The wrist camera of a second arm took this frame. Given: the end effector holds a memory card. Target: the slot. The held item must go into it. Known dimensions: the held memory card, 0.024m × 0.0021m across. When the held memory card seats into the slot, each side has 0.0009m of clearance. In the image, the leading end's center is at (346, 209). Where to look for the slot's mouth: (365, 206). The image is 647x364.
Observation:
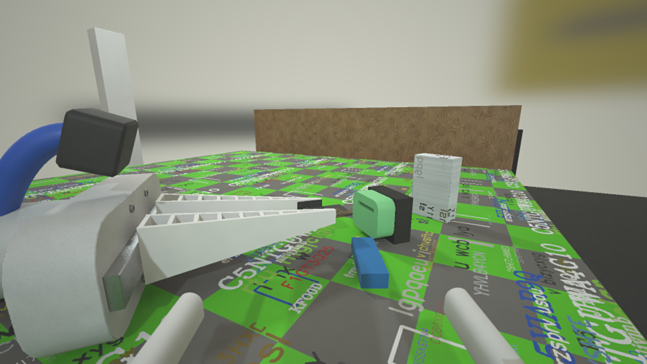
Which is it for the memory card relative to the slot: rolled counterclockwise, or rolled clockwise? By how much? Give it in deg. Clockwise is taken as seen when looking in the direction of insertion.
0.0 degrees

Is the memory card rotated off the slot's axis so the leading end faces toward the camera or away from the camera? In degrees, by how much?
Toward, 0.3 degrees
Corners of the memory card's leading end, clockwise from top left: (339, 204), (352, 213), (352, 215), (339, 206)
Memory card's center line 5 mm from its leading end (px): (340, 210)
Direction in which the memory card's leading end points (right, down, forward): [0.94, -0.08, 0.34]
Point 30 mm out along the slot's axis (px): (332, 210)
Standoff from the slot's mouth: 18 mm
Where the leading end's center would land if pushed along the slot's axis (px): (365, 207)
